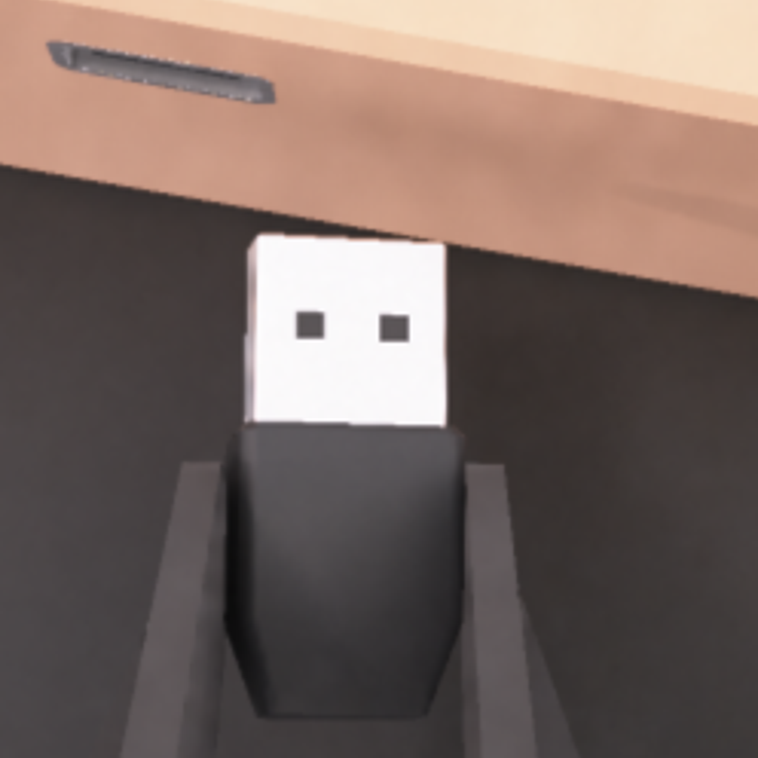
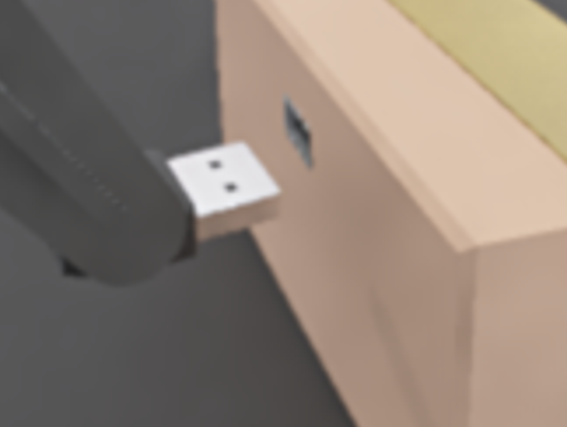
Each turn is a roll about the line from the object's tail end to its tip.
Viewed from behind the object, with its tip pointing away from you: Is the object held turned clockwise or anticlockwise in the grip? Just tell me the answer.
clockwise
